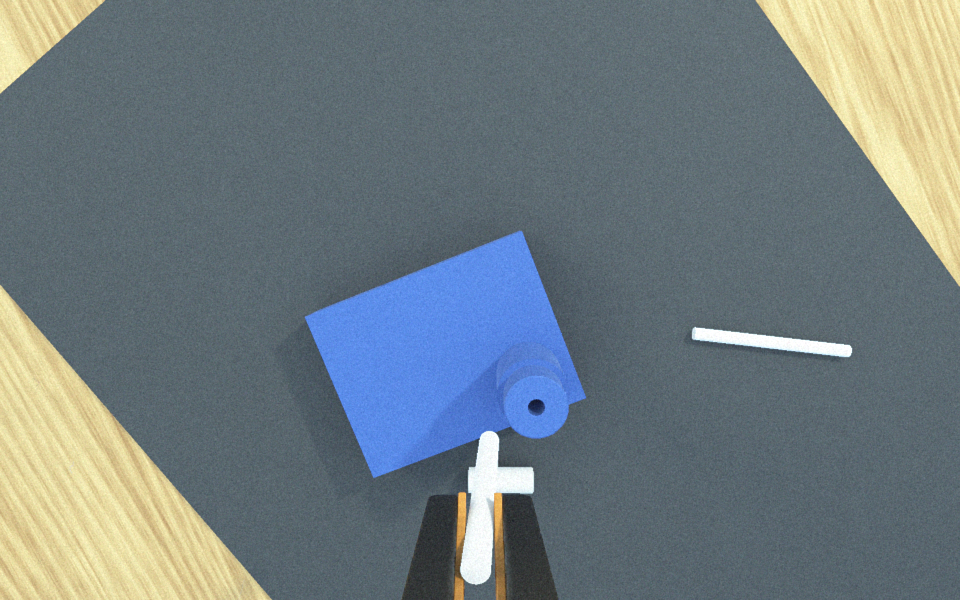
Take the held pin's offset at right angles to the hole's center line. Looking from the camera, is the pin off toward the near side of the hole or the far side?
Near side

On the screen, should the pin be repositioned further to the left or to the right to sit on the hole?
It should be repositioned further to the right.

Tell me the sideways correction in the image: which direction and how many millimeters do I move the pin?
Right, 13.3 mm

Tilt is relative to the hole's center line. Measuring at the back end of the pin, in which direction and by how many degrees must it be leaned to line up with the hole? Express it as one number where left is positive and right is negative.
-2°
